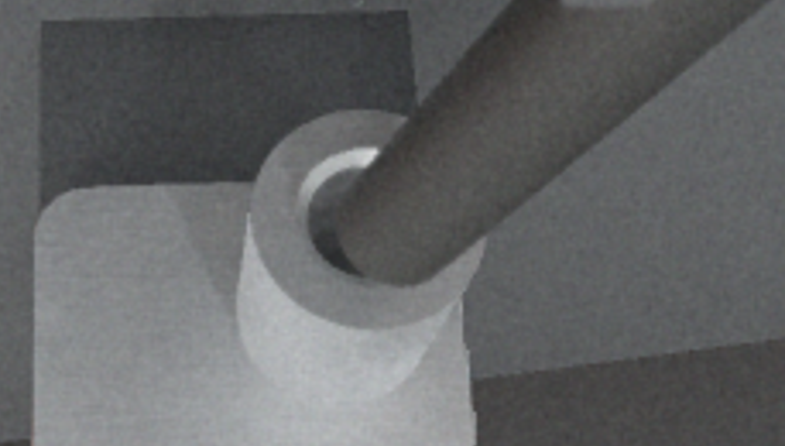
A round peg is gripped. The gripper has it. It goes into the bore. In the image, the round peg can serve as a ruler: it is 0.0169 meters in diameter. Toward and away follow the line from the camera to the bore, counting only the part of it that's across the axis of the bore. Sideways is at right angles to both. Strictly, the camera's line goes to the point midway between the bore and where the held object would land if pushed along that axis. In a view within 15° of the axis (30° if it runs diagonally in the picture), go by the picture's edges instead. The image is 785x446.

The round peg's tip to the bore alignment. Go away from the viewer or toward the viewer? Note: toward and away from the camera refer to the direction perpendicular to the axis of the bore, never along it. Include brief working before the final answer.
Tip at (390, 233), bore at (368, 216)
Gap along the axis ≈ 12.1 mm
Pushed straight in, it lands at (377, 261)
Its miss has a component of 38.8 px toward the viewer
Scale that way ≈ 6.38 px/mm
Offset = 38.8 / 6.38 = 6.1 mm
So: Away
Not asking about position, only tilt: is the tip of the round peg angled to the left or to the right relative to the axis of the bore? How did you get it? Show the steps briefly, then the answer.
Tip at (390, 233)
50 mm back along its center line: (555, 72)
If it were straight, that would be at (460, 67)
The difference has a component of 91.1 px to the right
At about 9.78 px/mm, that's 91.1 / 9.78 = 9.3 mm
Its rear end leans asin(9.3 / 50) = 11° that way, so its tip points to the left
So: Left
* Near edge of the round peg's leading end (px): (375, 272)
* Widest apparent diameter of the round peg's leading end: 94 px
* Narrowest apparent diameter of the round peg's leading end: 82 px
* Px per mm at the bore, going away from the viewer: 6.3
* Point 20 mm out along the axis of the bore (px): (387, 163)
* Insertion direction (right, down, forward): [0.01, 0.37, 0.93]
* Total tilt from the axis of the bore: 12°
